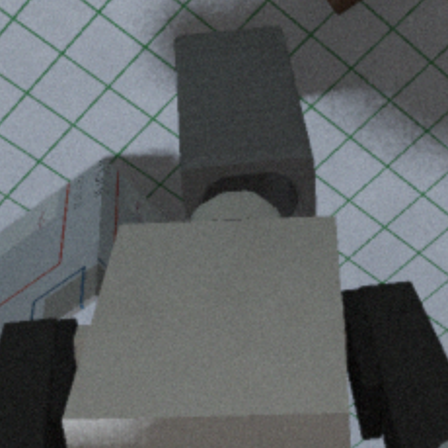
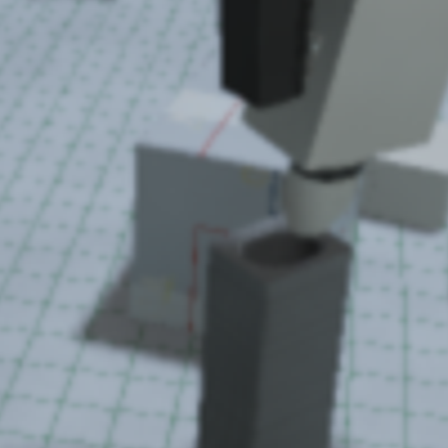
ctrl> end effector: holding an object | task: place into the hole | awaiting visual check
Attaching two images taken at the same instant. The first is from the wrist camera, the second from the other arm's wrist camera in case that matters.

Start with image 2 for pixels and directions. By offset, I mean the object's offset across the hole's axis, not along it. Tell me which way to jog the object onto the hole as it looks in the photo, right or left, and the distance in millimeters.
Left, 4 millimeters

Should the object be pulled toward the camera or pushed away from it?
pushed

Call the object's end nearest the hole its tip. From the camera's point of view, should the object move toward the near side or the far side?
Toward the far side.

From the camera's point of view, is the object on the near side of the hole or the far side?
The near side.

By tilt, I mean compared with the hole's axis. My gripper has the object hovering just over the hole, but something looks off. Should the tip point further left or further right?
Further right.

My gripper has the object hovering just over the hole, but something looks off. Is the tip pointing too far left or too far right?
Too far left.

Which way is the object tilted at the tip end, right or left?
Left
